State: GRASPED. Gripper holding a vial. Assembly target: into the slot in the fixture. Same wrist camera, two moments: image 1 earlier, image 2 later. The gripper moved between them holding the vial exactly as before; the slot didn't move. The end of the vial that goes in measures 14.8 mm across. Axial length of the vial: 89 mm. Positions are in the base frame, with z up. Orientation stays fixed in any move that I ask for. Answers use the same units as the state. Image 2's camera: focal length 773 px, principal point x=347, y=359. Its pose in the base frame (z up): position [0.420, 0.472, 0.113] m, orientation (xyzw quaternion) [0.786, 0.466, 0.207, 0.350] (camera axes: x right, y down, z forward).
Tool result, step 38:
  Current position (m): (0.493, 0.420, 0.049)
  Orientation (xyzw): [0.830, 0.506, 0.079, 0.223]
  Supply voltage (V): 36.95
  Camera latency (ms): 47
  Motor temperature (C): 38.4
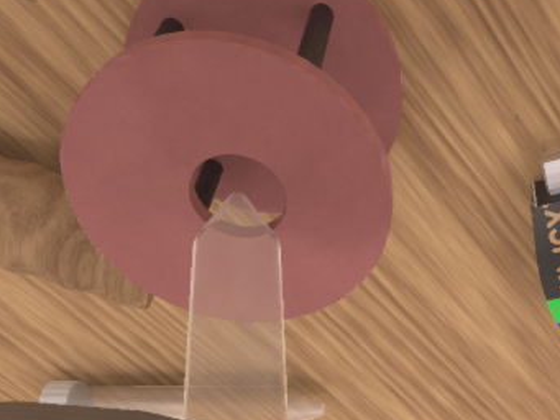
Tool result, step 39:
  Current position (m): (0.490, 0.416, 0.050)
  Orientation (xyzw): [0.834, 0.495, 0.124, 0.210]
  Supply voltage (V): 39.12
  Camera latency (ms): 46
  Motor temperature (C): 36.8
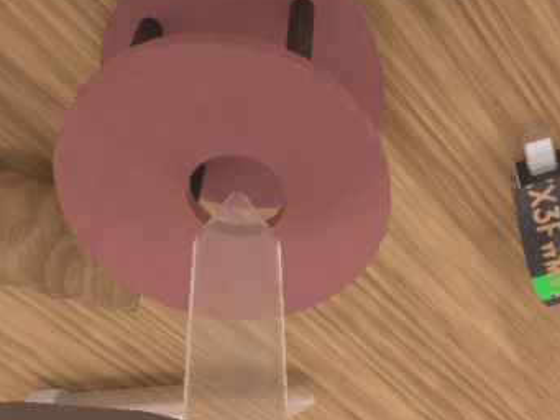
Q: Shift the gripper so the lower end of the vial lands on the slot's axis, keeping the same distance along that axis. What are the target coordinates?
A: (0.490, 0.415, 0.050)
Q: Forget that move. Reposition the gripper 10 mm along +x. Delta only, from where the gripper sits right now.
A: (0.010, 0.000, 0.000)
